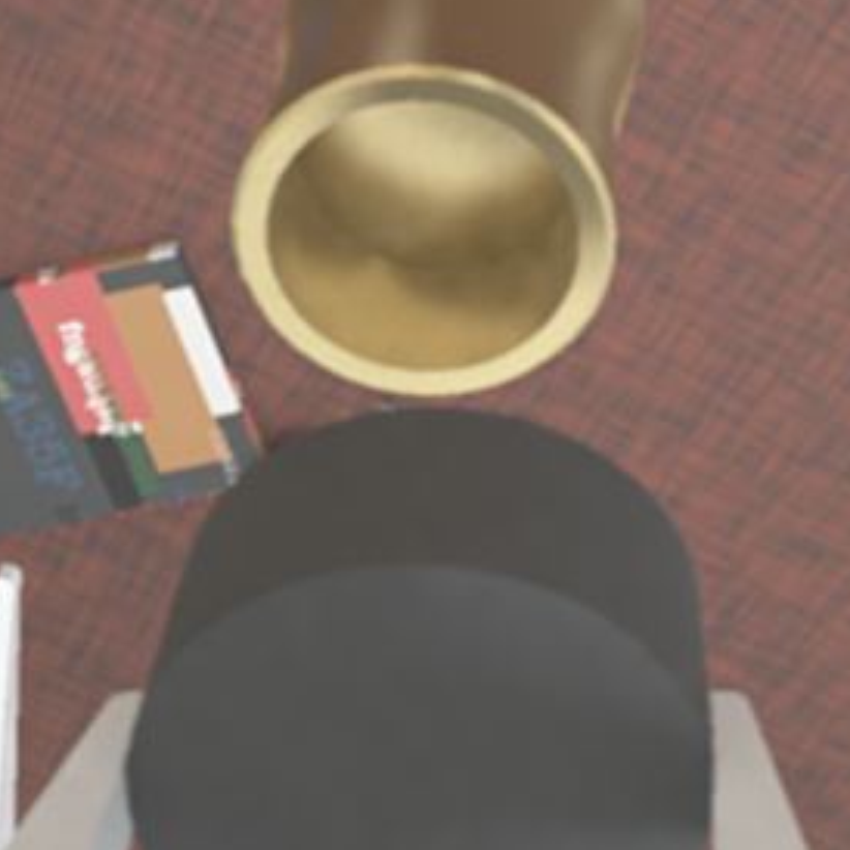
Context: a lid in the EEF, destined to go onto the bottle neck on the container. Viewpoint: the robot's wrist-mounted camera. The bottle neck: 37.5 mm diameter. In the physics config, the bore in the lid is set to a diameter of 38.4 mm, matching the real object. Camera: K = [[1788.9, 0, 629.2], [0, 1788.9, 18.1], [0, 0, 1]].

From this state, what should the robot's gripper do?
Move the lid 0.67 cm left and 0.92 cm towards the camera. Then slide it straight on.
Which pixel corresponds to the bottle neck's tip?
(423, 241)
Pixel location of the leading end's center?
(442, 620)
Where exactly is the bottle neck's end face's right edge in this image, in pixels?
(604, 267)
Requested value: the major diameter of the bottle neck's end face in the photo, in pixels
369
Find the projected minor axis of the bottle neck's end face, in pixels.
314
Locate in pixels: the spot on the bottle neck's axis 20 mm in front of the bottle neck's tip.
(400, 362)
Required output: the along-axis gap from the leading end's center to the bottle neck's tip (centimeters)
4.03
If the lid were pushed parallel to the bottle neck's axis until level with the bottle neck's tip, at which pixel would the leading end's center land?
(478, 329)
